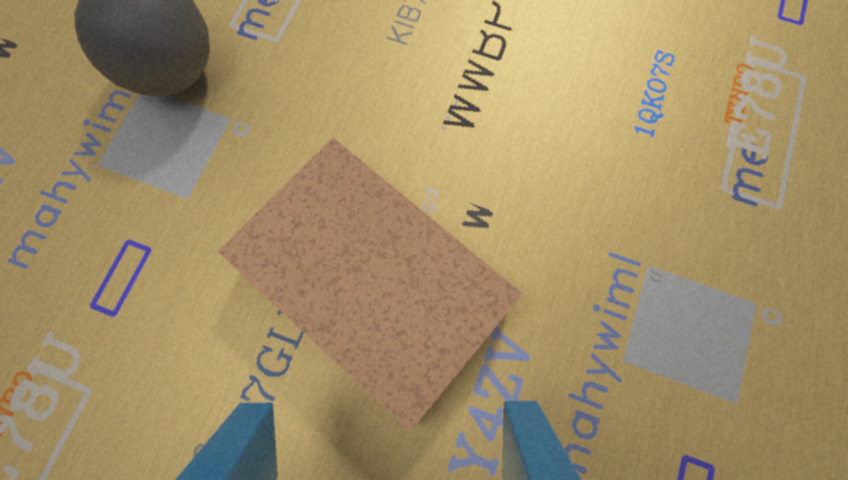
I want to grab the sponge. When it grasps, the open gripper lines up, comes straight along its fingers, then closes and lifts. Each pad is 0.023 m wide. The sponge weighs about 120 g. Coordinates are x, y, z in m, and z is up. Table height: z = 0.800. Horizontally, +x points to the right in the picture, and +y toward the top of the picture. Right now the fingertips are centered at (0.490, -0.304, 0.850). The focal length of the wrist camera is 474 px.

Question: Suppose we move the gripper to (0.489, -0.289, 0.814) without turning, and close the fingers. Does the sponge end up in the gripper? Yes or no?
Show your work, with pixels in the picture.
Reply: Open fingertips: (305, 381) and (481, 380)
Their height above the table: 0.014 m
Way in: clear.
The fingers overlap it by 0.016 m from their tips.
They meet a corner or a slope.
That's too steep for friction to hold.
Answer: No

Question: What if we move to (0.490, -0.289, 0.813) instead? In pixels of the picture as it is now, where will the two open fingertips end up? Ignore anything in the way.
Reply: (310, 379) and (484, 378)

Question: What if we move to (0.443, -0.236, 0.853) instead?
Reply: (138, 206) and (341, 205)

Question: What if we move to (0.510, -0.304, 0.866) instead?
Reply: (335, 450) and (591, 448)

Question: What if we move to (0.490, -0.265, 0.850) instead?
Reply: (286, 301) and (496, 300)

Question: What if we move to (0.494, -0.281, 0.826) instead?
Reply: (312, 357) and (497, 356)
